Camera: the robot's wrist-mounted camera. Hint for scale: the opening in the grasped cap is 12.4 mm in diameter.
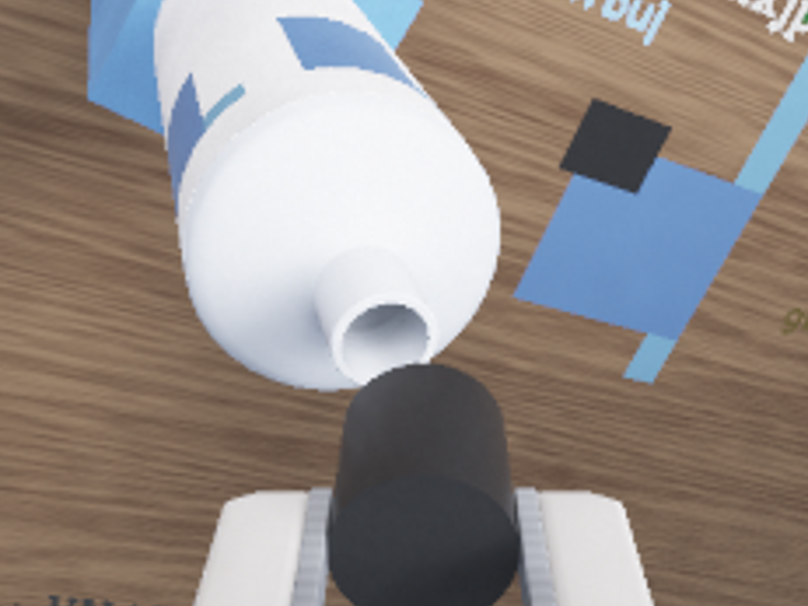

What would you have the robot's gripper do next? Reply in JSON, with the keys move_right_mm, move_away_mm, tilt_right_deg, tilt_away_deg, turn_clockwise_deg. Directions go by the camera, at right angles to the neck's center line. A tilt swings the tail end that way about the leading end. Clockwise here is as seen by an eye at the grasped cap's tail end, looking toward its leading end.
{"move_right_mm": 0.0, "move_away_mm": 0.2, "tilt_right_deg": 13, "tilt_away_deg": 10, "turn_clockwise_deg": 0}
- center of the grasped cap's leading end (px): (424, 432)
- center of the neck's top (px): (385, 342)
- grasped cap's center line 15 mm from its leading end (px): (423, 534)
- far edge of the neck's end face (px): (403, 383)
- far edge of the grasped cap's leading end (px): (448, 495)
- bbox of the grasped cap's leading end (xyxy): [344, 361, 504, 497]
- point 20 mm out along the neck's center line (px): (436, 459)
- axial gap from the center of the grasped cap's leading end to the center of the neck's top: 16 mm
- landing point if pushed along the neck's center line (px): (384, 341)
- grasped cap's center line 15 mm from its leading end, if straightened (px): (472, 542)
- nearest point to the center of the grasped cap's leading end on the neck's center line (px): (424, 433)
